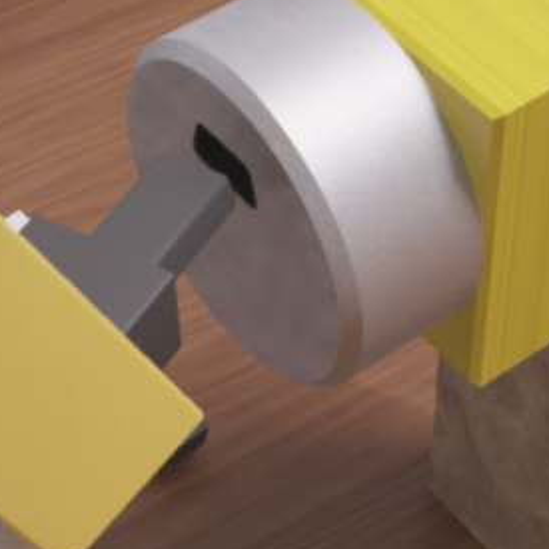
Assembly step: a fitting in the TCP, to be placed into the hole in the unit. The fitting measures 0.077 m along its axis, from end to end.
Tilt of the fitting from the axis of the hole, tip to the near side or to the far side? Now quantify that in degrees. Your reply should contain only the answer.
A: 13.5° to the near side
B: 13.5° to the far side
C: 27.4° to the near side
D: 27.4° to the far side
B
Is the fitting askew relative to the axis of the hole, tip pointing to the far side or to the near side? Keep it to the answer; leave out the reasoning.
far side
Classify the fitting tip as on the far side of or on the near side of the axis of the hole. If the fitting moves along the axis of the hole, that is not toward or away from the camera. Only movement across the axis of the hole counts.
near side
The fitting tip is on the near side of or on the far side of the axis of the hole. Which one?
near side
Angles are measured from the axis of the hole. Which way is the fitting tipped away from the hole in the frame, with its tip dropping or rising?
rising
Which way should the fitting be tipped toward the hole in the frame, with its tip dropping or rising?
dropping
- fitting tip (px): (196, 176)
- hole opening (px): (223, 163)
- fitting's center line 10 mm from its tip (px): (148, 233)
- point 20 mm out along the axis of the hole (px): (79, 241)
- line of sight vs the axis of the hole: 66.6°
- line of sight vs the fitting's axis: 55.9°
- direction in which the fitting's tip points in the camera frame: [0.49, -0.65, 0.58]
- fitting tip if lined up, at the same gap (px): (191, 181)
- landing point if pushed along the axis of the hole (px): (229, 159)
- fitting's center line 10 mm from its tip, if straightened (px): (124, 215)
